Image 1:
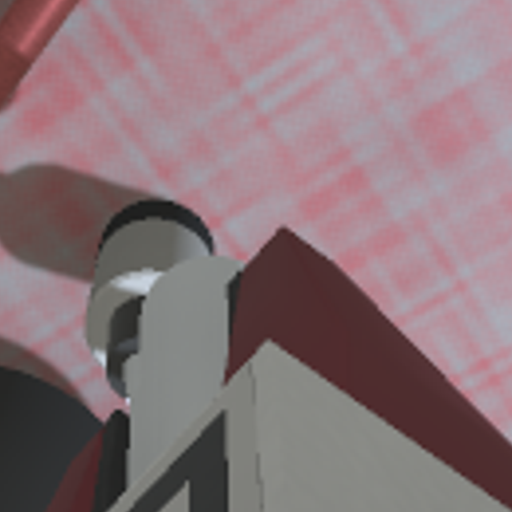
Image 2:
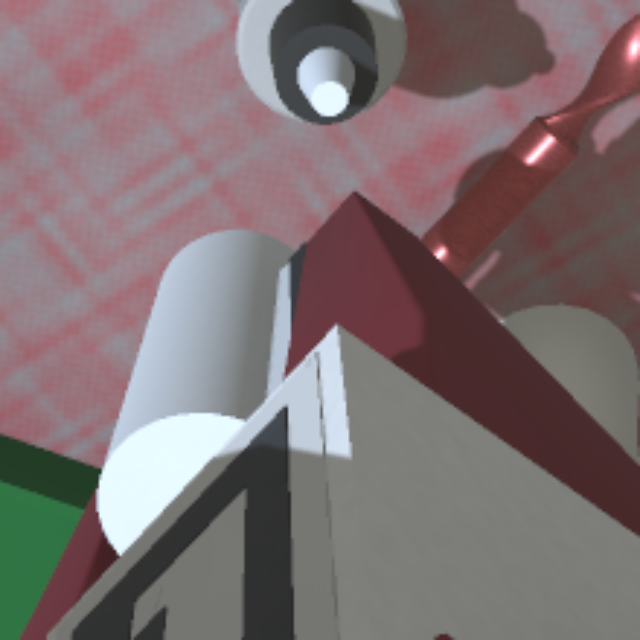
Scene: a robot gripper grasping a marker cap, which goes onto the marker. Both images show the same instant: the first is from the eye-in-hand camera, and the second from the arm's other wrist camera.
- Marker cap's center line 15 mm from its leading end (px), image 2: [226, 384]
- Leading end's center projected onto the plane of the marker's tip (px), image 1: [210, 279]
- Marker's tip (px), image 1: [142, 401]
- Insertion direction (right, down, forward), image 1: [0.01, -0.45, 0.89]
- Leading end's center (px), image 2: [239, 303]
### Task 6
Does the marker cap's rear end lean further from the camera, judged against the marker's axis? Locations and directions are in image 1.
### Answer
Yes
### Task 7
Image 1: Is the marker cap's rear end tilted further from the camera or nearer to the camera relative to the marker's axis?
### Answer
Further
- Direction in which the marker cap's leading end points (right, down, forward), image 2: [0.07, -0.41, 0.91]
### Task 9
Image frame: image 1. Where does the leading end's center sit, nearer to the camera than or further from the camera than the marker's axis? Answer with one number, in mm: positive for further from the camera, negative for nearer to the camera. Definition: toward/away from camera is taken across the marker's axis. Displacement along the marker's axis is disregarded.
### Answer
-17.1
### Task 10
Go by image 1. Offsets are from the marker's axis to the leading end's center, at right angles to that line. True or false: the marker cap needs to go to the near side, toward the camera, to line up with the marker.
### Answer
False
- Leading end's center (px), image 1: [210, 317]
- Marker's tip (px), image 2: [329, 99]
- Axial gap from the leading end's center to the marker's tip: 9.4 mm
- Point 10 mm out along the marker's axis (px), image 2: [335, 136]
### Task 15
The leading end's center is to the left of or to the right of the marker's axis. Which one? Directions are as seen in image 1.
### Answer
Right
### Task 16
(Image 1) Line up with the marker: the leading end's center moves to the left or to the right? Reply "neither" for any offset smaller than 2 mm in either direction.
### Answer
Left
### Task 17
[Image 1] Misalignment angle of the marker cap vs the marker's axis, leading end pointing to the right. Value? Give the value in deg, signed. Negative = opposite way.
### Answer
-3
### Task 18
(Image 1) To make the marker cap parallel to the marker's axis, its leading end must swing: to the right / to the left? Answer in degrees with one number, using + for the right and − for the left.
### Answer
3
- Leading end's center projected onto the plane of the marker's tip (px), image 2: [241, 259]
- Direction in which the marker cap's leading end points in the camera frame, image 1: [-0.04, -0.48, 0.88]
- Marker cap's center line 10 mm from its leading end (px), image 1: [216, 367]
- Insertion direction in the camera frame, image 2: [0.01, -0.45, 0.89]
